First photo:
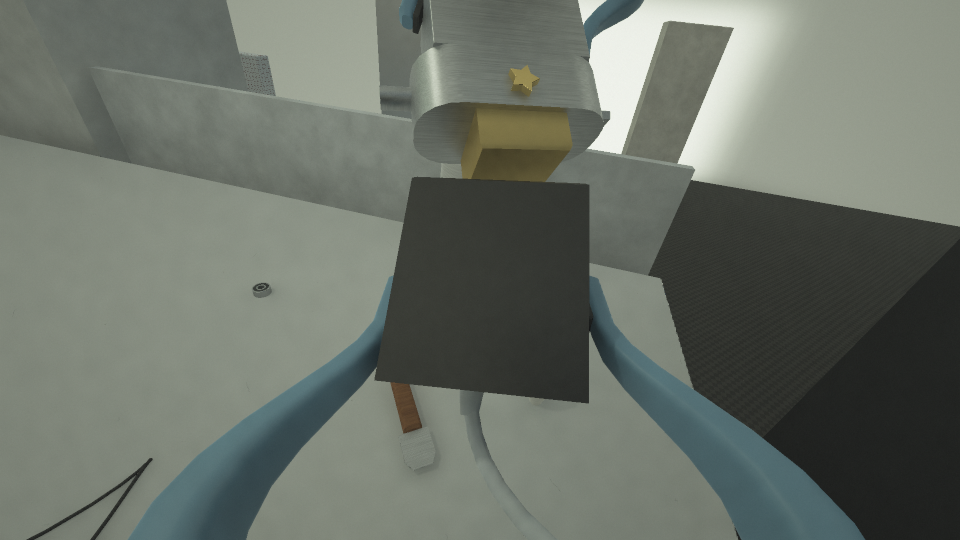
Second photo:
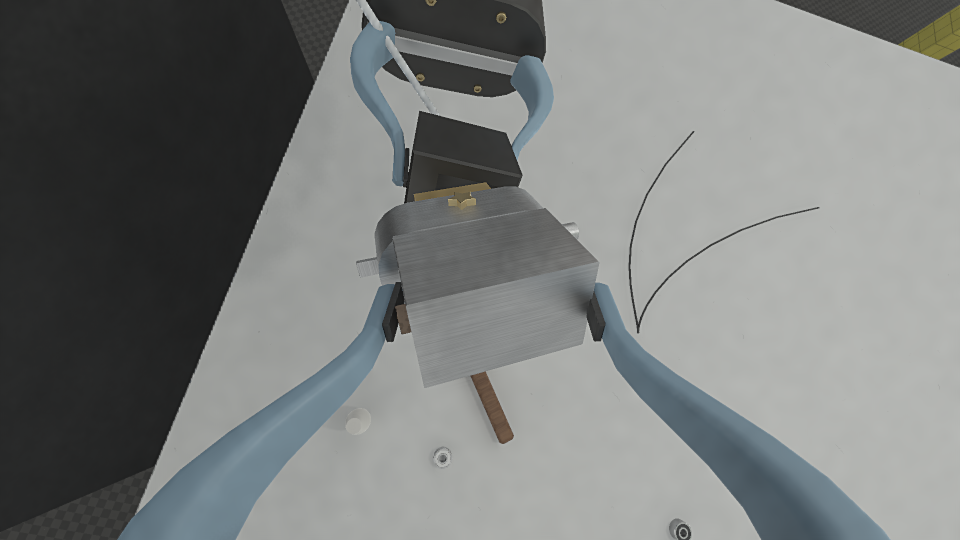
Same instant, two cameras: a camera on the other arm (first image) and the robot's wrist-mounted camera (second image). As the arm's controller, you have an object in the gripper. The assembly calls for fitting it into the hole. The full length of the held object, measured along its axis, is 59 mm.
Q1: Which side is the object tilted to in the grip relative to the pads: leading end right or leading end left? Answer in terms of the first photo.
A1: right
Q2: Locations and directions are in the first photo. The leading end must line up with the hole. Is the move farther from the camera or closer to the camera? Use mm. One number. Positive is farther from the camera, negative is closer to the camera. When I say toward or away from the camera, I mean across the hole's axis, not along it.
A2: 4
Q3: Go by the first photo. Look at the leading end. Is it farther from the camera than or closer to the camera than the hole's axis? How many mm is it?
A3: 4 mm closer
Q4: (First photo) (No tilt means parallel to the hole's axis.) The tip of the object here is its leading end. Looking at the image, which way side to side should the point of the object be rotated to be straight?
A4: Left
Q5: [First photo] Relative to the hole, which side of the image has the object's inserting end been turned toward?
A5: Right
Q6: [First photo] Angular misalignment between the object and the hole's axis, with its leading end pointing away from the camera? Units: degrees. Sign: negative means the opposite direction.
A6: 6
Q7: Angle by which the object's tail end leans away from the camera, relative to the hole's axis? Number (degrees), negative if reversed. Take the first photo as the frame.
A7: -6
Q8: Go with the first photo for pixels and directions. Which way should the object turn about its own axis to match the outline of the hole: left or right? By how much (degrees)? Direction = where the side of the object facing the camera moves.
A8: 17° left
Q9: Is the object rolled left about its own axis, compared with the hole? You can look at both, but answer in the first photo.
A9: no
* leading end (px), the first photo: (513, 172)
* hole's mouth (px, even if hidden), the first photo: (489, 216)
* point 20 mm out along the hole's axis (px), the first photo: (495, 159)
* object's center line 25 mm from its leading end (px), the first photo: (503, 101)
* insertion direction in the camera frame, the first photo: [-0.10, 0.94, -0.31]
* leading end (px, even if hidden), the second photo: (452, 219)
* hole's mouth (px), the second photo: (465, 211)
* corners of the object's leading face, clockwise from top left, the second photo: (415, 193), (483, 182), (485, 240), (424, 252)
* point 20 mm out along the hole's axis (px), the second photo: (468, 239)
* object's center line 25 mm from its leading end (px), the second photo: (471, 254)
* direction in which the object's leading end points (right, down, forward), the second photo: [-0.29, -0.57, 0.77]
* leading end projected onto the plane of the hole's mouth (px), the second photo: (452, 201)
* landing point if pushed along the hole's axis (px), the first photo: (510, 211)
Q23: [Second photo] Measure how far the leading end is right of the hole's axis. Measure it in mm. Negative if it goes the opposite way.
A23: -5
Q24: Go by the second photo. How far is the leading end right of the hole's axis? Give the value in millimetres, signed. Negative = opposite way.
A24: -5
